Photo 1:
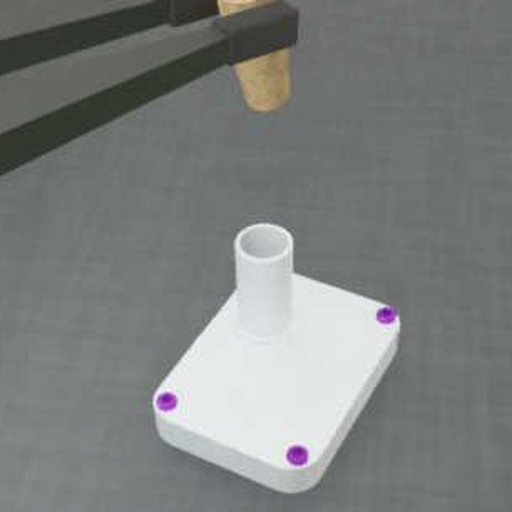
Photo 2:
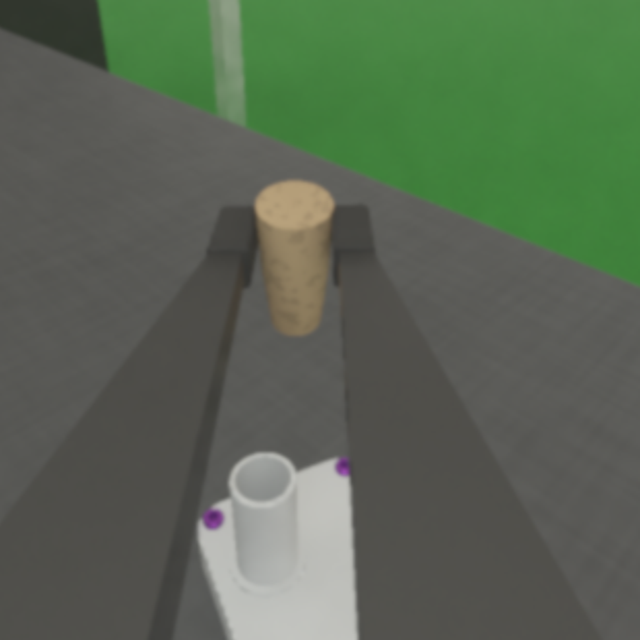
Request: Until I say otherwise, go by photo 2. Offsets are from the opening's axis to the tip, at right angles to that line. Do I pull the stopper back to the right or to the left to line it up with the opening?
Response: left
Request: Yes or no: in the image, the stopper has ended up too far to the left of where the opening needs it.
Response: No
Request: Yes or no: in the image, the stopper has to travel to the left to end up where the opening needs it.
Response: Yes
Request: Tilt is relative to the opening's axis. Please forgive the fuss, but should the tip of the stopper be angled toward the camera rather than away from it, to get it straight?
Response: Yes
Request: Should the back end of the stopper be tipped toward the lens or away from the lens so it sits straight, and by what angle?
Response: Away from the lens, 10.8°
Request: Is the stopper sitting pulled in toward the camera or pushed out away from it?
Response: Pulled in toward the camera, 6.0 mm.
